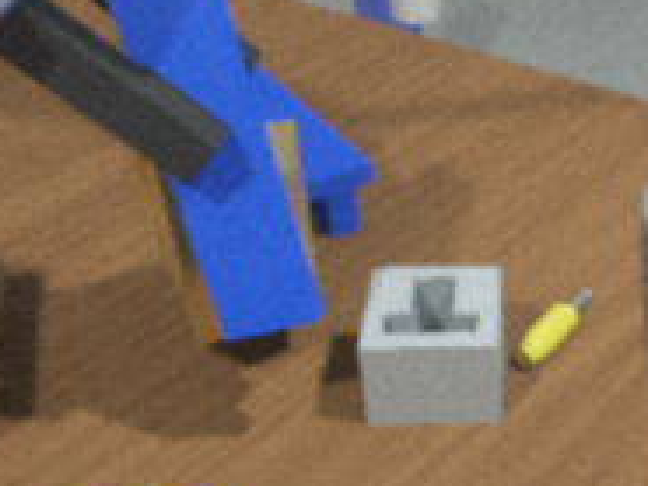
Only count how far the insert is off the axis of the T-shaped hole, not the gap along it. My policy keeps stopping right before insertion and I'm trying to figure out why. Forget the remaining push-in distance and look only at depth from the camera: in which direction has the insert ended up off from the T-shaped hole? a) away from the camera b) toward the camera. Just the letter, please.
b
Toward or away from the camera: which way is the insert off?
Toward the camera
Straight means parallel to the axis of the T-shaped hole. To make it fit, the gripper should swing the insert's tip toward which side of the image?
Left
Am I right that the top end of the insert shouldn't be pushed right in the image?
No
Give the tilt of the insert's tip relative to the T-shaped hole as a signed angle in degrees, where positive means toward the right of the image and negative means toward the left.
+9.6°
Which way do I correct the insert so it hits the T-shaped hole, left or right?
right
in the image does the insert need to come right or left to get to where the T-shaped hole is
right
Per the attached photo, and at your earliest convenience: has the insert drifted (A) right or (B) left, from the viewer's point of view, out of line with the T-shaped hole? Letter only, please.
B
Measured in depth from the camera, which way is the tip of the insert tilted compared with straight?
Toward the camera
